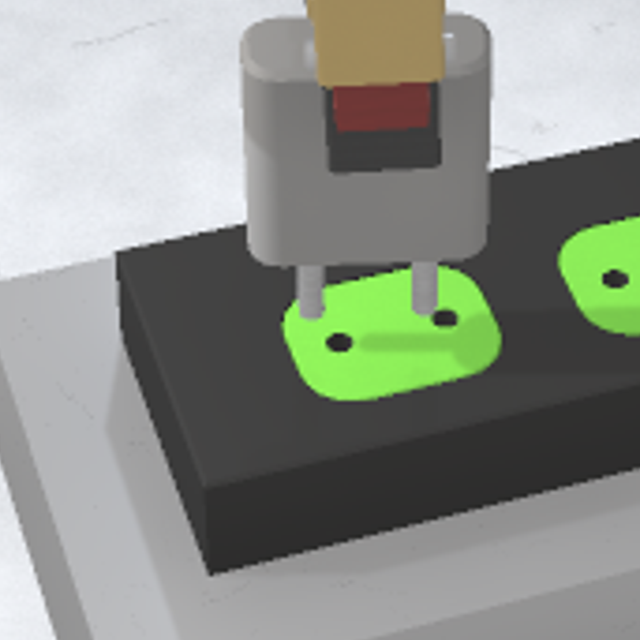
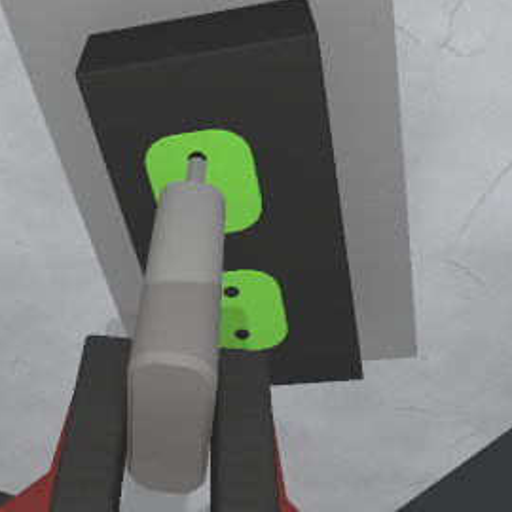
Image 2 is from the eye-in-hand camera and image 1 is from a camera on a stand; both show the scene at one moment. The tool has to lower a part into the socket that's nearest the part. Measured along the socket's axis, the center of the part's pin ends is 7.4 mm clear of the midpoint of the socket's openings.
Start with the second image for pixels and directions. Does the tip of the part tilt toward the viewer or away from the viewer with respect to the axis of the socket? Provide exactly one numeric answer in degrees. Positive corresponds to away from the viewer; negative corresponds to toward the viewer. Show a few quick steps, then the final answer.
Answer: Tip at (194, 192)
50 mm back along its center line: (175, 369)
If it were straight, that would be at (188, 370)
The difference has a component of 0.5 px toward the viewer
At about 3.4 px/mm, that's 0.5 / 3.4 = 0.1 mm
Its rear end leans asin(0.1 / 50) = 0° that way
Final answer: 0
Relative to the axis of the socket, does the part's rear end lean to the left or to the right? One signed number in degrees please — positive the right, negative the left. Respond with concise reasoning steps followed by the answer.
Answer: Tip at (194, 192)
50 mm back along its center line: (175, 369)
If it were straight, that would be at (188, 370)
The difference has a component of 13.5 px to the left
At about 5.35 px/mm, that's 13.5 / 5.35 = 2.5 mm
Its rear end leans asin(2.5 / 50) = 3° that way, so its tip points to the right
Final answer: -3
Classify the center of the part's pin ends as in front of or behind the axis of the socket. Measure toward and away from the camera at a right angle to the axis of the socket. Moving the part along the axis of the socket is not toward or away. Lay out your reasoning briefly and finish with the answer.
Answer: The second image: tip at (194, 192), socket at (204, 186)
The first image: tip at (368, 310), socket at (392, 330)
Let g be the gap along the axis, d the offset away from the second image's camera, and s the offset to the right in the second image
s ≈ -2.4 mm
In the second image it looks 1.5 mm out along the axis: 0.65 g + 0.76 d + 0.01 s = 1.5
In the first image it looks -4.1 mm across the axis (right is positive): 1.0 d - 0.09 s = -4.1
Solving: g = 7.4 mm, d = -4.3 mm
Final answer: in front
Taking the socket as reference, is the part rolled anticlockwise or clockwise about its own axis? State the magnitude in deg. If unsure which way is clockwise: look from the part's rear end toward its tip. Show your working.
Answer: Across its tip, its midline runs from (186, 191) to (203, 193)
Matched to the socket, that would run from (186, 193) to (202, 191)
So it's rolled about 15° clockwise
Final answer: 15 degrees clockwise
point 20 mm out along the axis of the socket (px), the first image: (392, 245)
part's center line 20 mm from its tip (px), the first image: (367, 228)
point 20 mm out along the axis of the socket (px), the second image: (203, 241)
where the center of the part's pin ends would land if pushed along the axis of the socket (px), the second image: (195, 173)
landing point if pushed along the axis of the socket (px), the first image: (368, 342)
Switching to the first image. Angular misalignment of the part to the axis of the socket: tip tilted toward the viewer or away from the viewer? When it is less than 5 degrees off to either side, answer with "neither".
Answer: neither
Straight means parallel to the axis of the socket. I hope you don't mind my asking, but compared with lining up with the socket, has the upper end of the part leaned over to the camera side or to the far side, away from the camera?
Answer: Camera side
